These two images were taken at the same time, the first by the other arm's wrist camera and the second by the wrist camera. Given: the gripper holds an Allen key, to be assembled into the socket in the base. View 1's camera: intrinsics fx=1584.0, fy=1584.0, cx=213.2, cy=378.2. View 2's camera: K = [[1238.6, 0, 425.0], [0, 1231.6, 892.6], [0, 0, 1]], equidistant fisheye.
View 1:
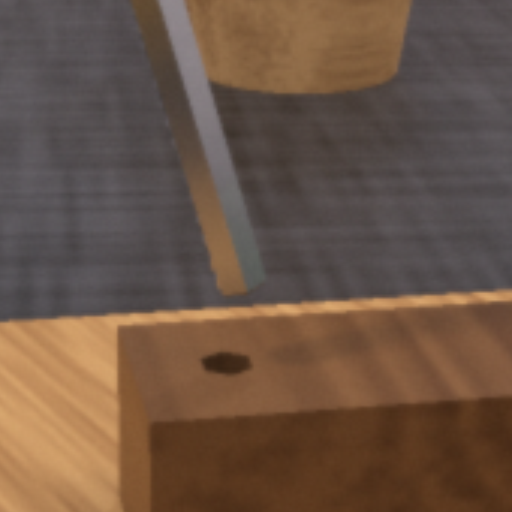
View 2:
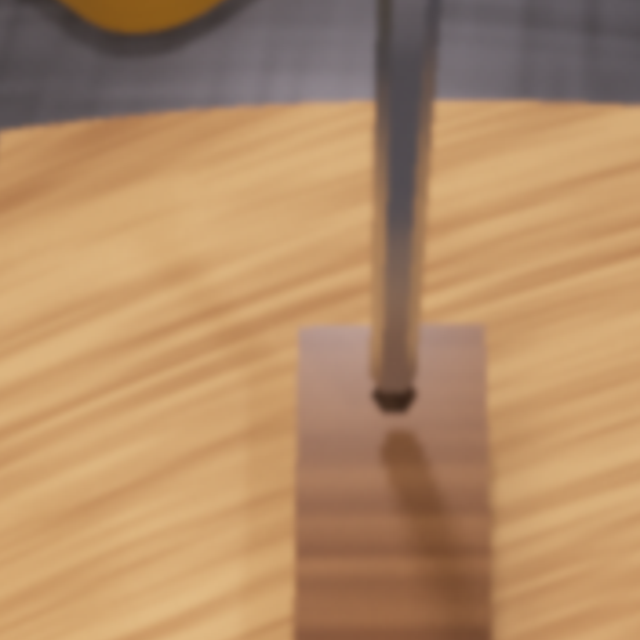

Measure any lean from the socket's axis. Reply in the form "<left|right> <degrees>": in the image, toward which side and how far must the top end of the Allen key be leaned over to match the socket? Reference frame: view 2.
left 4
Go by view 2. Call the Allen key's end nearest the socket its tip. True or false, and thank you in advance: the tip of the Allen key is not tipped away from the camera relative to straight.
True
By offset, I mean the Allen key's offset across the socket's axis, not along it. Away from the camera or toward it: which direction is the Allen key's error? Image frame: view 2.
Toward the camera.
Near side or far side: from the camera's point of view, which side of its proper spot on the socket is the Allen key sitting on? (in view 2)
Near side
